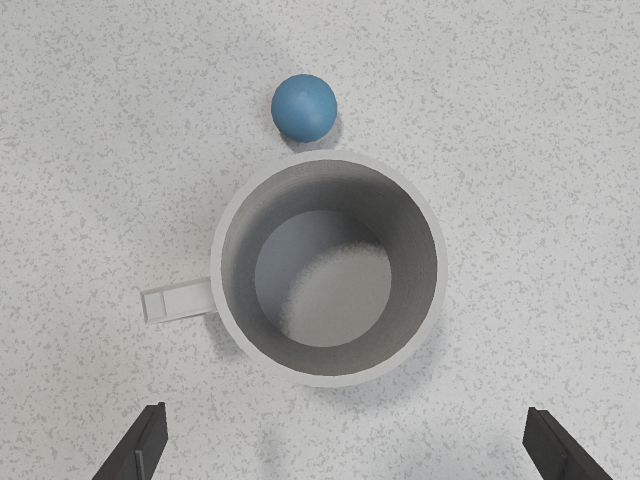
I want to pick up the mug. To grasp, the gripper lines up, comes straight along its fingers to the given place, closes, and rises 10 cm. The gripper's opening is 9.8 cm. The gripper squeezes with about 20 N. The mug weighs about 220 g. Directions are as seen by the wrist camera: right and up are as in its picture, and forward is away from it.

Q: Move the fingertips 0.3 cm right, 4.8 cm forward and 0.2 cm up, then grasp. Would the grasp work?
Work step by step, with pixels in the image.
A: Open fingertips: [217, 366] and [478, 370]
Their height above the table: 6.5 cm
Way in: clear.
The fingers overlap it by 1.7 cm from their tips.
They only catch its edge, so the first finger pushes it aside.
Answer: No

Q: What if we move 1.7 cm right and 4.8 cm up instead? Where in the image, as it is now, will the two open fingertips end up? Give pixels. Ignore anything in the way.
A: [229, 243] and [586, 249]

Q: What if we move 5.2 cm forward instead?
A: [211, 368] and [466, 371]

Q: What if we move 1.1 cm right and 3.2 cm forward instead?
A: [229, 384] and [515, 387]
